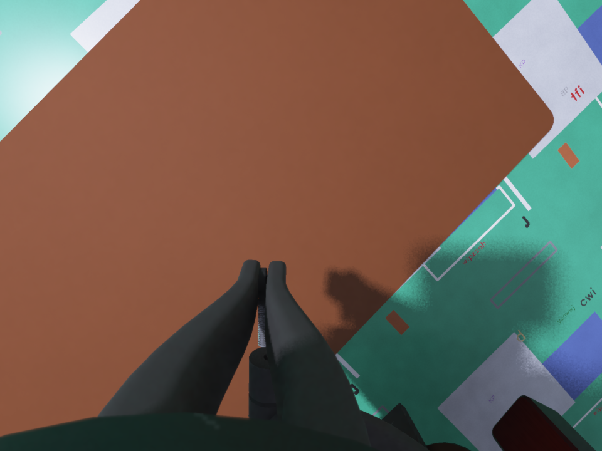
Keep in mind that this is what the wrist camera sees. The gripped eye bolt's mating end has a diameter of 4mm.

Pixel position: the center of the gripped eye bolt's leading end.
(263, 344)
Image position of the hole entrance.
(270, 356)
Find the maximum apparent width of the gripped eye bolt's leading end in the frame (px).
12 px
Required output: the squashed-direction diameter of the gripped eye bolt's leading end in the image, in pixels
5 px
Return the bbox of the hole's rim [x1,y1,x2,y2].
[263, 352, 278, 360]
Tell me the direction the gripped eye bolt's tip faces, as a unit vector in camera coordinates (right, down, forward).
[0.00, 1.00, 0.08]
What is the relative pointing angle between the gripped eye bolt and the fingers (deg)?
99 degrees
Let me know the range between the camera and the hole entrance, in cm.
13.1 cm
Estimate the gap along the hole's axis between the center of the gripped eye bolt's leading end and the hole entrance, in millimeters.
5.5 mm
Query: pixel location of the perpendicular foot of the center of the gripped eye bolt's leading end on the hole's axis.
(271, 342)
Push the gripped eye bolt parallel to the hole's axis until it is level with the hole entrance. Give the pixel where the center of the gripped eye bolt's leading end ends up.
(263, 359)
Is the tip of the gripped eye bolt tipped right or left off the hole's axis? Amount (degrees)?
right, 1 degree
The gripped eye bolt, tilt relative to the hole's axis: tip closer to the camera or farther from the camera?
closer
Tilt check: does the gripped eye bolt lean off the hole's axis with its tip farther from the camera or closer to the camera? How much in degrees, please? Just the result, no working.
closer, 5 degrees
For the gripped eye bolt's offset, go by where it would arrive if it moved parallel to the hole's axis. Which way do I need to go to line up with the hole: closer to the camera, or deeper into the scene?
Deeper into the scene.
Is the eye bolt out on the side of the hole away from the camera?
No
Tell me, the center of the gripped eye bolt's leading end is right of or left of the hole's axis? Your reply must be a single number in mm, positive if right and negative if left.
-2.6
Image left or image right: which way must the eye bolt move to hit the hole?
Image right
